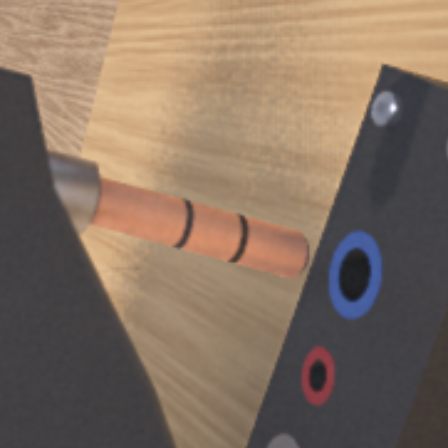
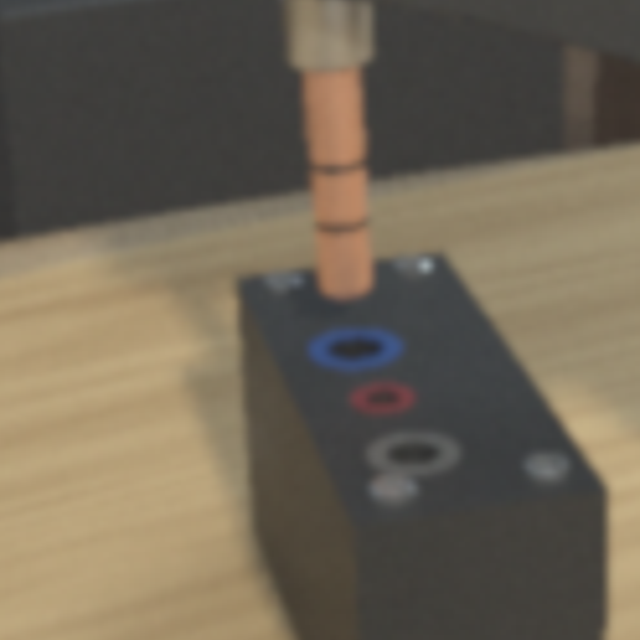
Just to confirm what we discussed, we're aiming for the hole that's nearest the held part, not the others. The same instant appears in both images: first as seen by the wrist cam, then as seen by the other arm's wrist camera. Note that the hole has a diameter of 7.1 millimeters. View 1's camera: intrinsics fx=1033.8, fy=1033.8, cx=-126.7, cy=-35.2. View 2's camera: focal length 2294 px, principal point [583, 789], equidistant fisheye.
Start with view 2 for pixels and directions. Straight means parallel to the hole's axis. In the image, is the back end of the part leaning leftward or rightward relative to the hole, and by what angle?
Leftward, 2°
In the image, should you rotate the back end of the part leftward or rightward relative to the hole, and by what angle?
Rightward, 2°
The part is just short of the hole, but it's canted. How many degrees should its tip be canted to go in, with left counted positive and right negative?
+2°
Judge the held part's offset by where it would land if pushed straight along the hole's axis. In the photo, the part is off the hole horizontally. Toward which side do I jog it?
The right side
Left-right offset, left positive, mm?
1 mm
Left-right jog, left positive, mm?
-1 mm
